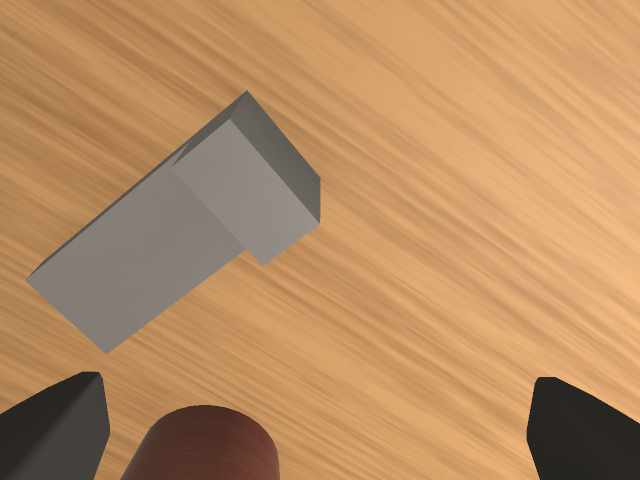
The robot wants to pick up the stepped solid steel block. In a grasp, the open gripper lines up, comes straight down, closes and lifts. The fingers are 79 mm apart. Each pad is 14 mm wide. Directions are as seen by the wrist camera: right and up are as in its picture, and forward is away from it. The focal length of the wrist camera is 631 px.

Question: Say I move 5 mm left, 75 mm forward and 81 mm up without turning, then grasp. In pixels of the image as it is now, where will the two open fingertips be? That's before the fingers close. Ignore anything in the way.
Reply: [173, 74] and [432, 77]

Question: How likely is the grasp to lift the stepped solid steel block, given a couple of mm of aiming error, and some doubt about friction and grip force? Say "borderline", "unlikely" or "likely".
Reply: unlikely

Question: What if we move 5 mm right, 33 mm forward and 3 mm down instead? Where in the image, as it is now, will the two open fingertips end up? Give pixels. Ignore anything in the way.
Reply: [175, 380] and [507, 384]

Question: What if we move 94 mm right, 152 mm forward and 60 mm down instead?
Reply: [446, 450] and [631, 452]

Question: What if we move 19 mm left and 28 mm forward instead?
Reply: [67, 371] and [409, 375]

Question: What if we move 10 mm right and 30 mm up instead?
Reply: [161, 242] and [585, 247]

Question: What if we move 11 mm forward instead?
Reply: [125, 388] and [512, 393]
